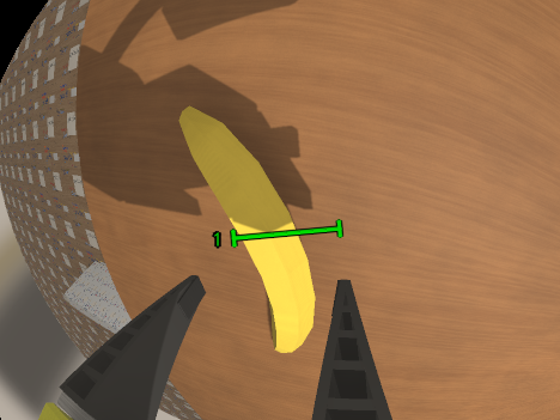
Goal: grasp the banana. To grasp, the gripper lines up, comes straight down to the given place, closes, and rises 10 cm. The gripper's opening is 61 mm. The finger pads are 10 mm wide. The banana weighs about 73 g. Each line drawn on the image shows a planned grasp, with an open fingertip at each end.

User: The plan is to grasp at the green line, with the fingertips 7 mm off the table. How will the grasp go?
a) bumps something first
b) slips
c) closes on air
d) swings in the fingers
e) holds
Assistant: e
